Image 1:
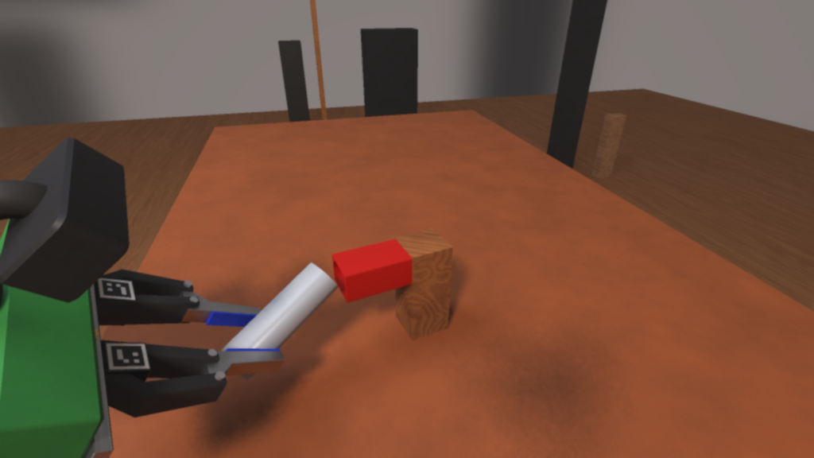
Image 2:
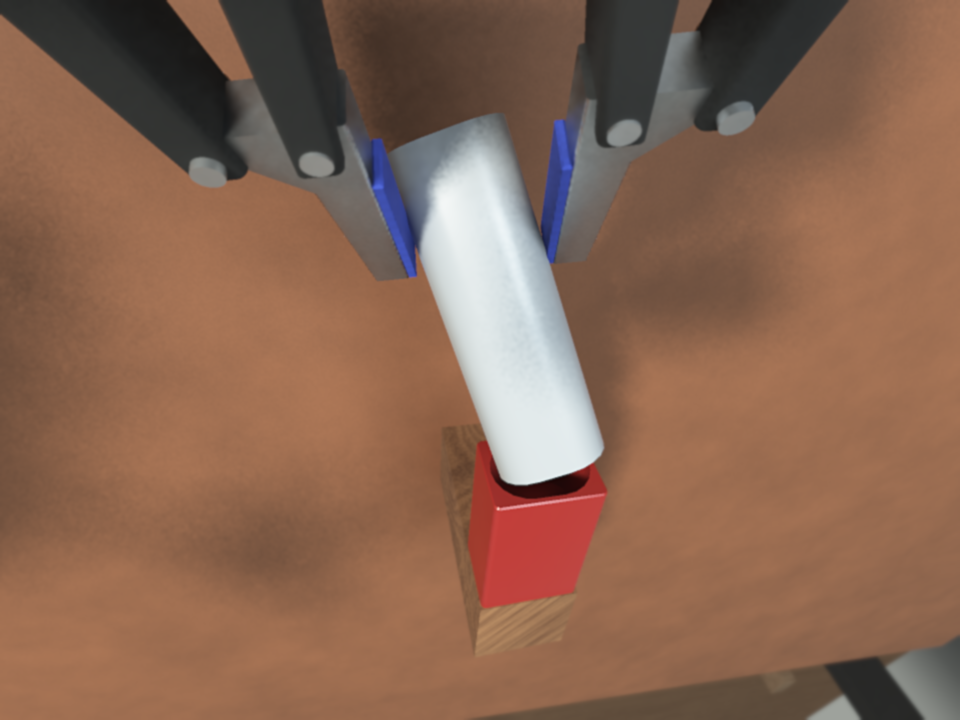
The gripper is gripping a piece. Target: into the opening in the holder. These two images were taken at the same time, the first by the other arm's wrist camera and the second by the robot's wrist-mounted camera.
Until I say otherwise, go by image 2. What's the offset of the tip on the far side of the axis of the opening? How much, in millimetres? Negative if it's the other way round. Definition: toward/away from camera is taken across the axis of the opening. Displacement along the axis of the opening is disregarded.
-5.5

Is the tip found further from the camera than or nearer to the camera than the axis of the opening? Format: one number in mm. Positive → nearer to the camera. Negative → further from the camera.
+5.5

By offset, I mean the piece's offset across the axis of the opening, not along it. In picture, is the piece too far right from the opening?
Yes

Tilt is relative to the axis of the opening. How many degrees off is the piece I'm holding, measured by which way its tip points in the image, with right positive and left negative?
27°

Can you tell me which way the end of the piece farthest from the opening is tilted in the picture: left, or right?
Left

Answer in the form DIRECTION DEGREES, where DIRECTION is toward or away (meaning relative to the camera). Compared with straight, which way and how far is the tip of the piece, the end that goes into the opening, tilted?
toward 16

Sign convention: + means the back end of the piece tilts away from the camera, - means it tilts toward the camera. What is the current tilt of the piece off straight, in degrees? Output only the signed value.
+16

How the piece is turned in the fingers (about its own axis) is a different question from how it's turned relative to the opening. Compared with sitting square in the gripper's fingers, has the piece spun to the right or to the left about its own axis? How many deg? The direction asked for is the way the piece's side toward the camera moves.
Left, 1°

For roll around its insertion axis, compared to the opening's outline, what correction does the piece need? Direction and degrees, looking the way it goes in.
Counterclockwise 10°

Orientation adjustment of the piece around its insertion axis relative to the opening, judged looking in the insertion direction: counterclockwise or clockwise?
counterclockwise
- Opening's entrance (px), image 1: (339, 278)
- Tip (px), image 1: (324, 275)
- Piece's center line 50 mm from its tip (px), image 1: (266, 332)
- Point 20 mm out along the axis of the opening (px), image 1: (310, 285)
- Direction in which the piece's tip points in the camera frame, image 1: [0.64, -0.68, 0.35]
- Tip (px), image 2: (550, 457)
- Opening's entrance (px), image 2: (540, 466)
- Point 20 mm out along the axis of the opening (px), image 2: (551, 410)
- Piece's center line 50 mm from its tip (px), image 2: (484, 259)
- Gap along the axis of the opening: 10.1 mm
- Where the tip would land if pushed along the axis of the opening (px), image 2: (544, 484)
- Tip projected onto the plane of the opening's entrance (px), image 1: (338, 271)
